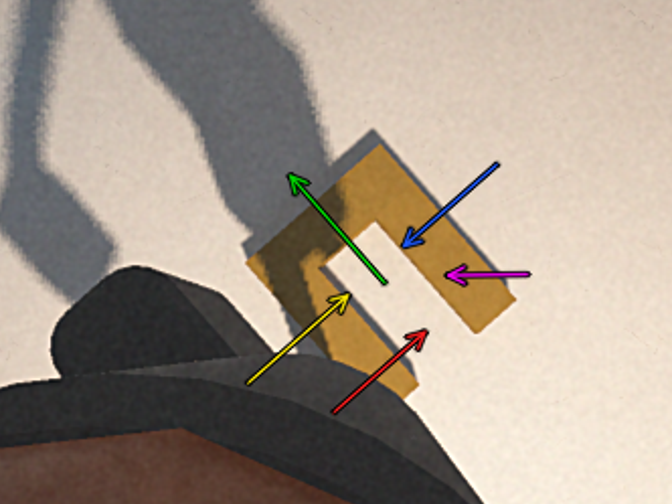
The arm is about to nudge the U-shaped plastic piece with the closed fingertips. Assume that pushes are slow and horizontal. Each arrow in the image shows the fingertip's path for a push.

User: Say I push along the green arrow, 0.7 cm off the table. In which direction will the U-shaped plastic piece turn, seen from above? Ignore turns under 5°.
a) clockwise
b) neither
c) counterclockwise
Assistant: b
